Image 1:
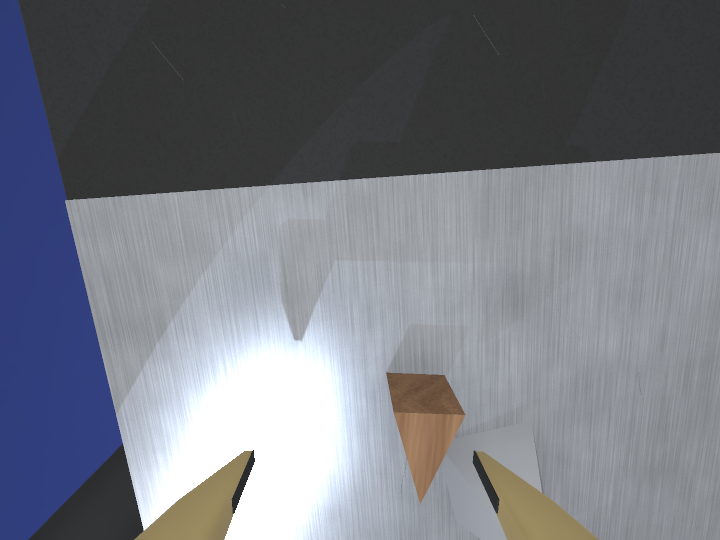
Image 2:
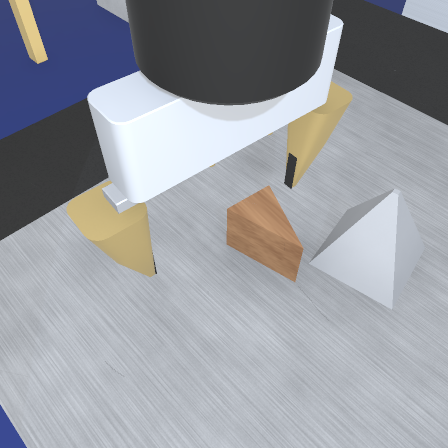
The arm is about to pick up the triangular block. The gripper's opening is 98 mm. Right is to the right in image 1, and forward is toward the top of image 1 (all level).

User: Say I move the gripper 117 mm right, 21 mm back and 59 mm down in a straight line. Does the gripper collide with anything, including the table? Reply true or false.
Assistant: true
